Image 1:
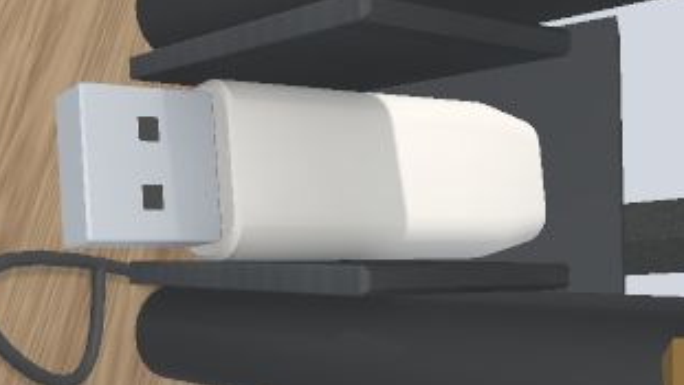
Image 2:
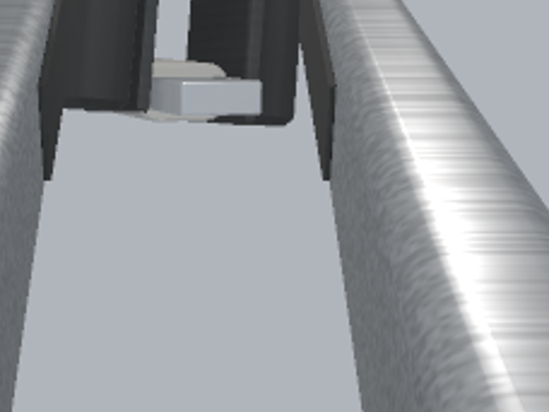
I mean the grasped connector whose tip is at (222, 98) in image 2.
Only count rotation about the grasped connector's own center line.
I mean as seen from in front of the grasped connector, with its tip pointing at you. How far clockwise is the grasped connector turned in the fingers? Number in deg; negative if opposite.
-6

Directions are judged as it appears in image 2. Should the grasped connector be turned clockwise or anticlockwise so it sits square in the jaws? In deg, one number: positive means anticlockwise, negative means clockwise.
-6

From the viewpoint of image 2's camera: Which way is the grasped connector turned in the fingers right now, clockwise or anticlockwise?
Anticlockwise

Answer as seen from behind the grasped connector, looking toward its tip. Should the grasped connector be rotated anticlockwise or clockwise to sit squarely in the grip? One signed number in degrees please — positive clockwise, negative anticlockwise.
-6
